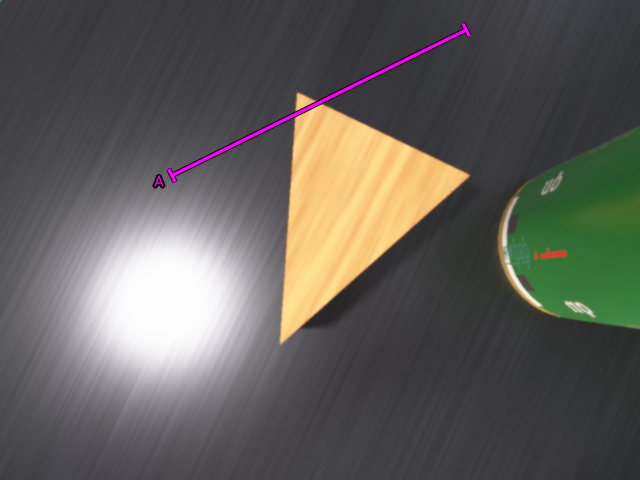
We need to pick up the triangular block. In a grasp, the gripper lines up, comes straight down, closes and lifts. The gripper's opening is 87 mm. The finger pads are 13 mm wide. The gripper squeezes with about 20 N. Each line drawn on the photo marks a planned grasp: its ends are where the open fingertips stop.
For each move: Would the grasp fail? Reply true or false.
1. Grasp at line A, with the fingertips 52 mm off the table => true
